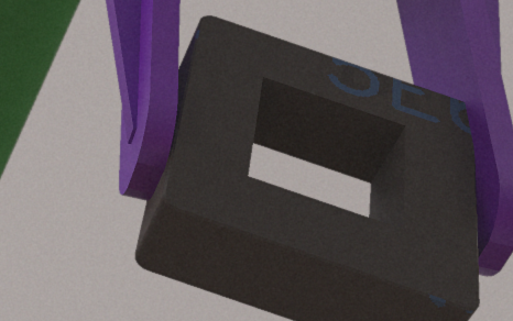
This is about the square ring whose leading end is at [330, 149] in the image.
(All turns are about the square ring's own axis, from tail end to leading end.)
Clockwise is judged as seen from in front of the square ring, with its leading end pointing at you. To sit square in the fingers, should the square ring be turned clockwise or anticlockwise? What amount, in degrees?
Anticlockwise, 7°
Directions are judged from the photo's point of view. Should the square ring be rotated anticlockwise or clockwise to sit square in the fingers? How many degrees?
Anticlockwise, 7°
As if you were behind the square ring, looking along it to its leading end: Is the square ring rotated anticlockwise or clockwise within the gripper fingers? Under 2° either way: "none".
Anticlockwise
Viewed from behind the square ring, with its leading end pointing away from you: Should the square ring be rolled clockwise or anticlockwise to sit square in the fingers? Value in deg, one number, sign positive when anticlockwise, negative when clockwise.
-7
